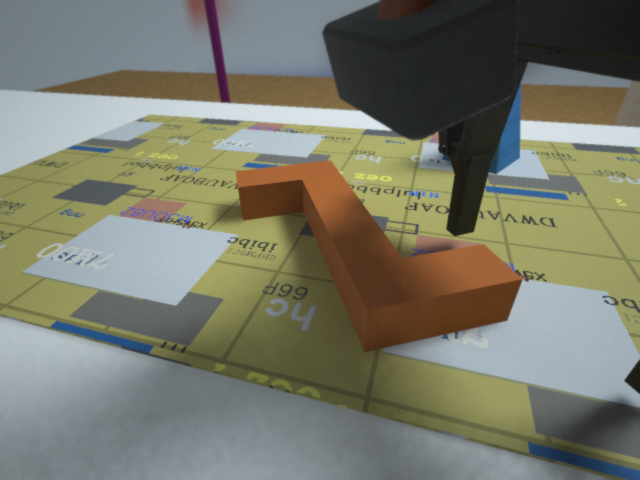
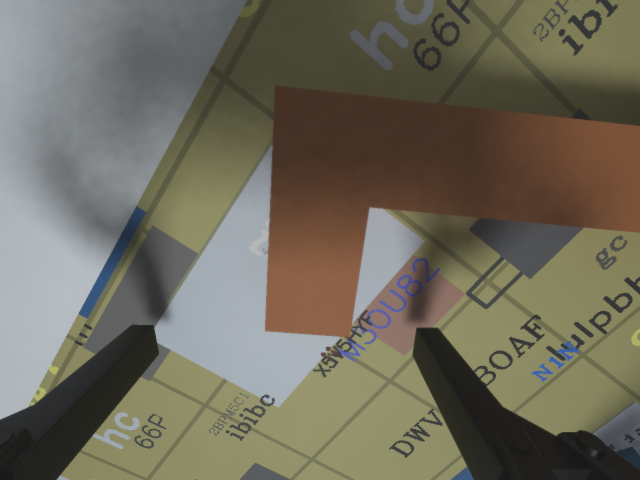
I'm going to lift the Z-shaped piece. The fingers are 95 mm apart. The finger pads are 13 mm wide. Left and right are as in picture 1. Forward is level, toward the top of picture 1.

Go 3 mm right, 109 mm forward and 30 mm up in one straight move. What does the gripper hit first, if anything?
Nothing
